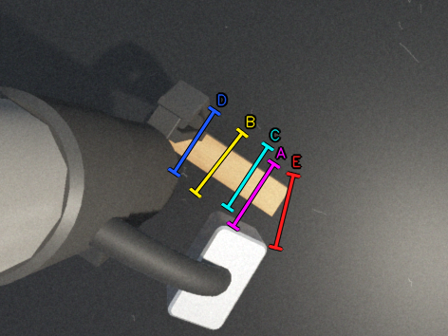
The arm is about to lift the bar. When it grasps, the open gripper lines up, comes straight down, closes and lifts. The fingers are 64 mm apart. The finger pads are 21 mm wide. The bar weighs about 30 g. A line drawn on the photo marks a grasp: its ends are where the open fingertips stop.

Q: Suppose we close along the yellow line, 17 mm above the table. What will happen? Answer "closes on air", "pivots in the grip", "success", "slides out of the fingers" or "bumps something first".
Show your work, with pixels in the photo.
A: Open fingertips: (195, 192) and (242, 132)
Way in: clear.
Between the pads: nothing. They close 3 mm short of it.
Answer: closes on air
